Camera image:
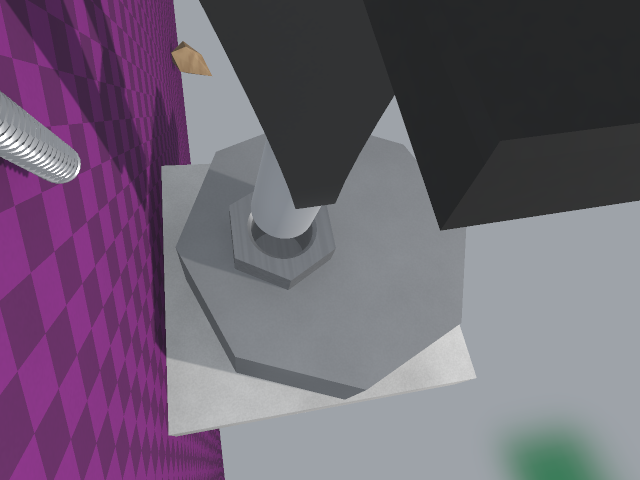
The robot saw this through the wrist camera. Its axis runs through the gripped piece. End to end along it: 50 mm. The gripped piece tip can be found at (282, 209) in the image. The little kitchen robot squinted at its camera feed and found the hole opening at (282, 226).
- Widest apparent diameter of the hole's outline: 62 px
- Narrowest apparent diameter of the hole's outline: 54 px
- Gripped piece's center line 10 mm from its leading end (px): (288, 196)
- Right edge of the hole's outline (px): (312, 232)
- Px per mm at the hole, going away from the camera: 2.3
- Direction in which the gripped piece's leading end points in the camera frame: [-0.26, 0.38, 0.89]
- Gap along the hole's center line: 13 mm
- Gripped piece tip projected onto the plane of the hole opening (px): (279, 225)

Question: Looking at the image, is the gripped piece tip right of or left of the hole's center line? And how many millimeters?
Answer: Left, 1 mm

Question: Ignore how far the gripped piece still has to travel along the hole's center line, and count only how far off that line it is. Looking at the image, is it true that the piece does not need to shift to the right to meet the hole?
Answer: No

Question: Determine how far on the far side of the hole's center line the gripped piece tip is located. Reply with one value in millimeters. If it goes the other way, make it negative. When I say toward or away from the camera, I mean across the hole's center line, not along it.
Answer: 0

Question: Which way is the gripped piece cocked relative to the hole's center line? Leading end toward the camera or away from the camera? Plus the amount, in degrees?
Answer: Away, 2.7 degrees

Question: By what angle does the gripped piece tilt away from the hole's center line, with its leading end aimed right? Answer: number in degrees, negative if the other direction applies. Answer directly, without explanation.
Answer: -5.5

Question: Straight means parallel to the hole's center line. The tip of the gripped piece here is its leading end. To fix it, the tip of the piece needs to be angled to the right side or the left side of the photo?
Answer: It needs to be angled to the right side.
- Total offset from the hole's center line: 1 mm
